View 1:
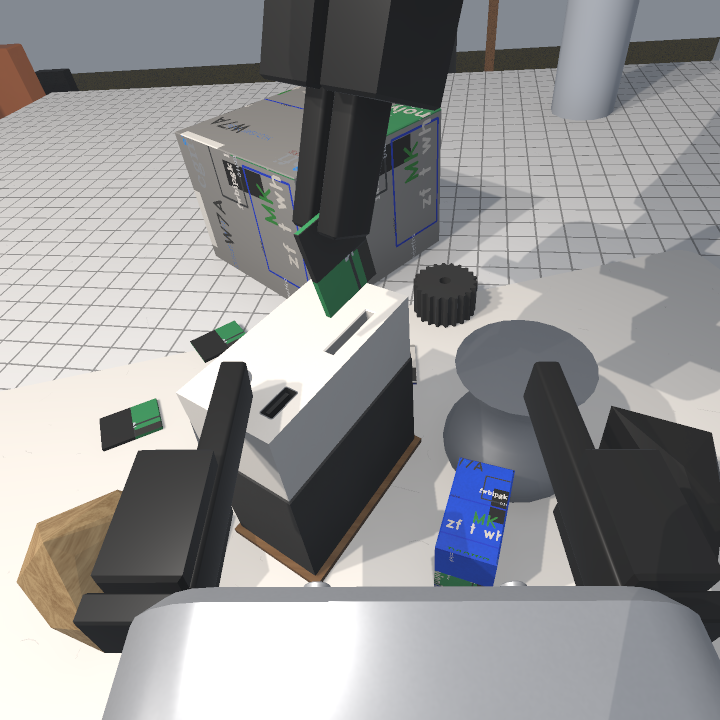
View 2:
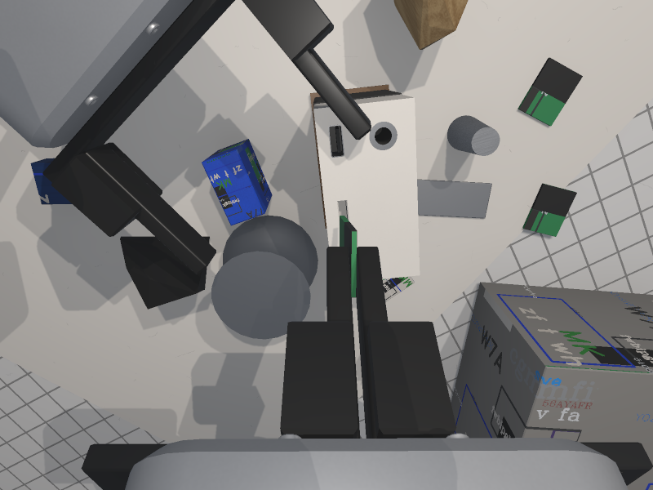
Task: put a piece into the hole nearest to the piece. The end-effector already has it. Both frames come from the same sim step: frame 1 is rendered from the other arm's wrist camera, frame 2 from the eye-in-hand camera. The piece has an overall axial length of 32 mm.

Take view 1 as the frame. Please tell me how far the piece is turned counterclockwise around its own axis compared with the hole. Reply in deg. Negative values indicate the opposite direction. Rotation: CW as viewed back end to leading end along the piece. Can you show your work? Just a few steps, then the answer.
Across its leading end, its midline runs from (328,317) to (374,273)
Matched to the hole, that would run from (331,318) to (371,272)
So it's rolled about 6° clockwise
Answer: -6
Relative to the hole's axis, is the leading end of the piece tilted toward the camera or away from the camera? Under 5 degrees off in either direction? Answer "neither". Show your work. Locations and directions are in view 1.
Leading end at (352,294)
20 mm back along its center line: (335,245)
If it were straight, that would be at (345,241)
The difference has a component of 1.4 px toward the camera
At about 1.7 px/mm, that's 1.4 / 1.7 = 0.8 mm
Its back end leans asin(0.8 / 20) = 2° that way, so its leading end points away from the camera
Answer: neither
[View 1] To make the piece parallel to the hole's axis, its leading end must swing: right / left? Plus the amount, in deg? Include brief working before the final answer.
Leading end at (352,294)
20 mm back along its center line: (335,245)
If it were straight, that would be at (345,241)
The difference has a component of 10.4 px left
At about 3.27 px/mm, that's 10.4 / 3.27 = 3.2 mm
Its back end leans asin(3.2 / 20) = 9° that way, so its leading end points right
Answer: left, 9 degrees
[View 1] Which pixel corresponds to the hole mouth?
(350,330)
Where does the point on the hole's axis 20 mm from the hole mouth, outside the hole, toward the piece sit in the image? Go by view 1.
(343,284)
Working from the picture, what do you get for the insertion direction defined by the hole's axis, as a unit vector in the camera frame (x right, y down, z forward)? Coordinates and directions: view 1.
[0.09, 0.72, 0.69]
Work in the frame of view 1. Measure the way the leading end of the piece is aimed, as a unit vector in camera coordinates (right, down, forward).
[0.25, 0.66, 0.71]
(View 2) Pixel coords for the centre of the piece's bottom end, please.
(341,244)
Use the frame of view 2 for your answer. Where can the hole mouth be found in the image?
(344,228)
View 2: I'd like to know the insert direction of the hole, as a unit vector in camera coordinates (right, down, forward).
[-0.01, -0.37, 0.93]
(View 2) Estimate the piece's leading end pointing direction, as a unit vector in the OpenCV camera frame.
[-0.10, -0.23, 0.97]
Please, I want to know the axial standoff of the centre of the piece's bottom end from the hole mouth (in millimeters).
16.0 mm
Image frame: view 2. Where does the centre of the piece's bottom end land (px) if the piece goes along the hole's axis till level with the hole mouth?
(340,231)
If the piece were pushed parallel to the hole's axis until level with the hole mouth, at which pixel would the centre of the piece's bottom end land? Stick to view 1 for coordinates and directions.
(356,331)
